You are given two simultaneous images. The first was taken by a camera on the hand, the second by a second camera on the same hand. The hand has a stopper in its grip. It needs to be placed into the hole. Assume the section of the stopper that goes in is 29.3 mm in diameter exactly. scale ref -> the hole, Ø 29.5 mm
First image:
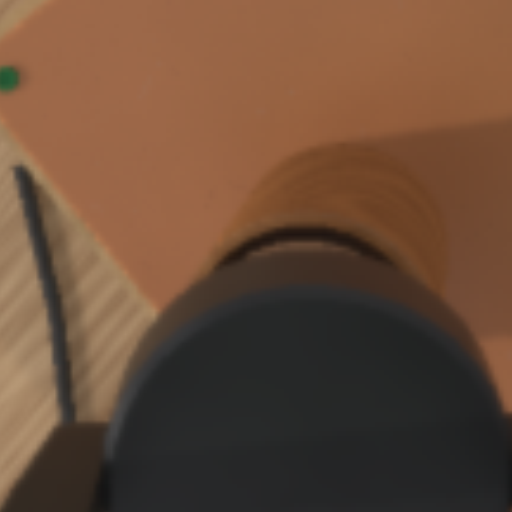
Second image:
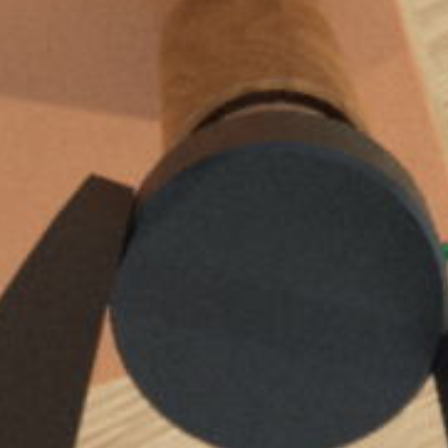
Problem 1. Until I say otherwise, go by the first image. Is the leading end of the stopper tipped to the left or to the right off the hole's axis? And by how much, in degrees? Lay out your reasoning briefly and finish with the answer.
Leading end at x=304, y=351
30 mm back along its center line: x=308, y=459
If it were straight, that would be at x=273, y=438
The difference has a component of 40.6 px to the right
At about 9.88 px/mm, that's 40.6 / 9.88 = 4.1 mm
Its tail end leans asin(4.1 / 30) = 8° that way, so its leading end points to the left
So: 8° left
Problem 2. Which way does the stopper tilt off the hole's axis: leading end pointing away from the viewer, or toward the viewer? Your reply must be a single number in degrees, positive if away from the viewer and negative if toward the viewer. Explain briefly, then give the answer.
Leading end at x=304, y=351
30 mm back along its center line: x=308, y=459
If it were straight, that would be at x=273, y=438
The difference has a component of 8.5 px away from the viewer
At about 9.39 px/mm, that's 8.5 / 9.39 = 0.9 mm
Its tail end leans asin(0.9 / 30) = 2° that way, so its leading end points toward the viewer
So: -2
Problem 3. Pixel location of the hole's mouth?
x=307, y=342
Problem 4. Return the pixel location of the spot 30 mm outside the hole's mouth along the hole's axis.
x=278, y=426
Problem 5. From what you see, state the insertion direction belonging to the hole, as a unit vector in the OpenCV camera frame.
[0.12, -0.13, 0.98]
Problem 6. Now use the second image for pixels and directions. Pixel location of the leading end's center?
x=276, y=193
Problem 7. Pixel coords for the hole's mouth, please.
x=273, y=180
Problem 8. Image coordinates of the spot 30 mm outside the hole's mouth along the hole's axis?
x=296, y=291
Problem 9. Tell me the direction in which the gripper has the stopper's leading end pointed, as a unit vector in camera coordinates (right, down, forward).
[0.00, -0.20, 0.98]
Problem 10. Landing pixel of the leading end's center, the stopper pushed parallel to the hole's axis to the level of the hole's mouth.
x=273, y=181
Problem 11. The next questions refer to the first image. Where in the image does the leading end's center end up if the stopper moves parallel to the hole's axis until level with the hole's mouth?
x=307, y=342
